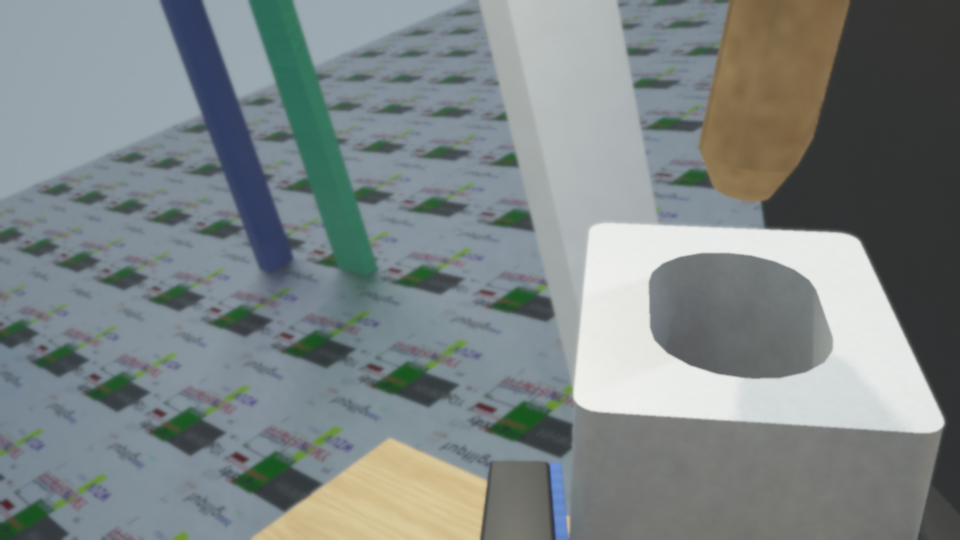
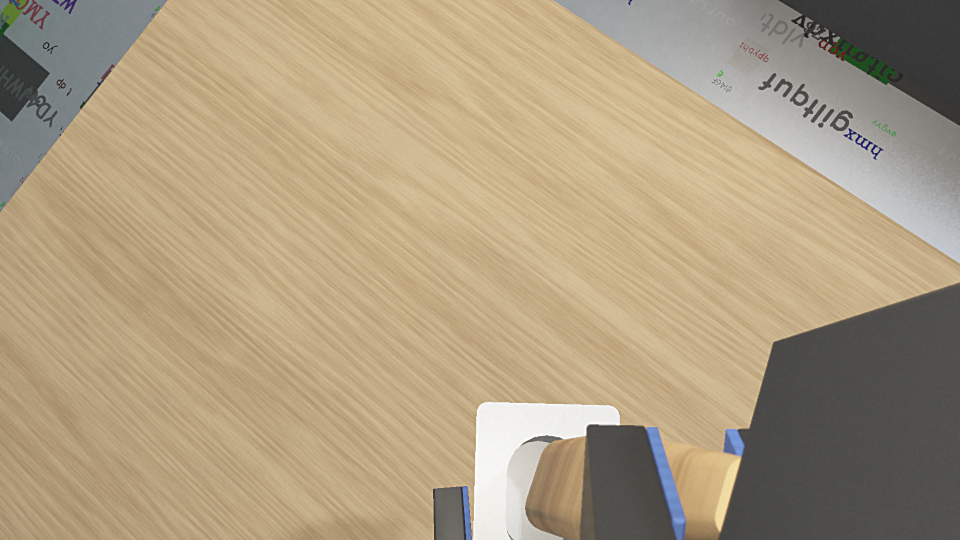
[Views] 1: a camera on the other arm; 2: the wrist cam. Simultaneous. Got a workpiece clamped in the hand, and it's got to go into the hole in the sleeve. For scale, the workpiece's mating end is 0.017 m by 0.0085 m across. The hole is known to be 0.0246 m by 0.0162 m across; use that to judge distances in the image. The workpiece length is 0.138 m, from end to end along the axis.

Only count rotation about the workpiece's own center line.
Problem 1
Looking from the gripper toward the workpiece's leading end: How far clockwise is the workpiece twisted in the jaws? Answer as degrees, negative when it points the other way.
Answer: 18

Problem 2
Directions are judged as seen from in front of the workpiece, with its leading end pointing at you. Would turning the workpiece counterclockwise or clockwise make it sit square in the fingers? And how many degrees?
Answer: 18° clockwise

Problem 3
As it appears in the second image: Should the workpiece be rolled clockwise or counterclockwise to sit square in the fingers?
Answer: counterclockwise

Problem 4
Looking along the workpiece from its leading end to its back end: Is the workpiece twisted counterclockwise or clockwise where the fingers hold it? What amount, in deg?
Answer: 18° counterclockwise
